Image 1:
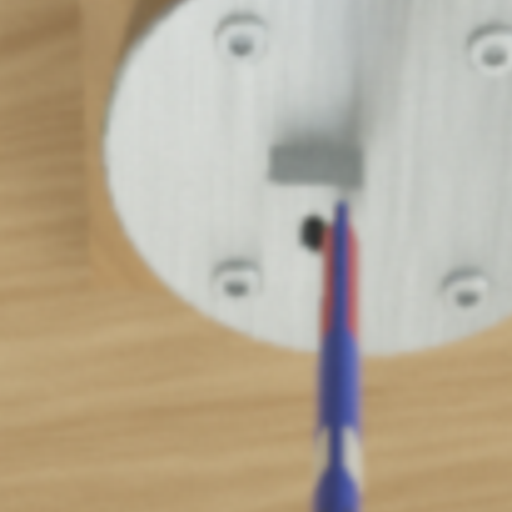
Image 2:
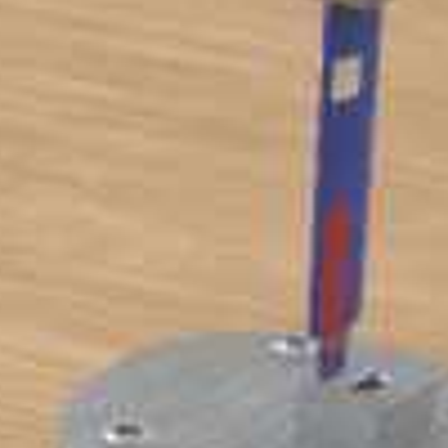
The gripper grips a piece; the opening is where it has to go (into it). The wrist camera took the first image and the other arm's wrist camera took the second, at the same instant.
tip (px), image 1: (341,219)
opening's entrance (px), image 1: (313,235)
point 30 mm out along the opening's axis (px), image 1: (307,457)
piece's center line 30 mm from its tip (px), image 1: (337,421)
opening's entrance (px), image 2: (369,383)
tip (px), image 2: (331,371)
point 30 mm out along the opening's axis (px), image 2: (396,141)
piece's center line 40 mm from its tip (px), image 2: (351,47)
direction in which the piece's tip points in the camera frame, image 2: [-0.04, 0.86, 0.51]
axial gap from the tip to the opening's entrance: 1.8 mm
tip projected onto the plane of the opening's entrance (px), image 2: (330,386)
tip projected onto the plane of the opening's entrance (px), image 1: (341,207)
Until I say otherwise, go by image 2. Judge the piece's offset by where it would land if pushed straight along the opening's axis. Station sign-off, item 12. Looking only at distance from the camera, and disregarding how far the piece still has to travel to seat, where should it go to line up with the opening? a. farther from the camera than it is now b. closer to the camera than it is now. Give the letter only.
a
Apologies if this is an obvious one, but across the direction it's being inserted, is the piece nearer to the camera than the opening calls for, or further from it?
nearer
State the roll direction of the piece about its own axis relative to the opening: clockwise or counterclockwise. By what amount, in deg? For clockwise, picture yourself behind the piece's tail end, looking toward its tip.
Hard to tell from this view: somewhere between 13.0° clockwise and 20.0° counterclockwise. I'd look again from closer, or from another side.
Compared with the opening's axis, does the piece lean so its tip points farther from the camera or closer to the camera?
farther
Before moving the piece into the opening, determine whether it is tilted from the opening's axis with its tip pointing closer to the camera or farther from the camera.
farther
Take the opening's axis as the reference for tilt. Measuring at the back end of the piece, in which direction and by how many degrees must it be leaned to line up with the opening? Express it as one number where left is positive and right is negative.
-2.0°
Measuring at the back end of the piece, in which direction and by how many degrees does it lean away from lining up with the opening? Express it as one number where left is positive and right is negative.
+2.0°
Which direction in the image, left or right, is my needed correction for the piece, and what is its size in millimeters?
Right, 4.6 mm
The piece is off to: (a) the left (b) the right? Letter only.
a
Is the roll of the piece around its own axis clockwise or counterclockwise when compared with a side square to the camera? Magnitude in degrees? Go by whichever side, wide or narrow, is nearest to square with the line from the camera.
Can't tell exactly from this view: somewhere between 54.0° clockwise and 3.0° clockwise. I'd look again from closer, or from another side.
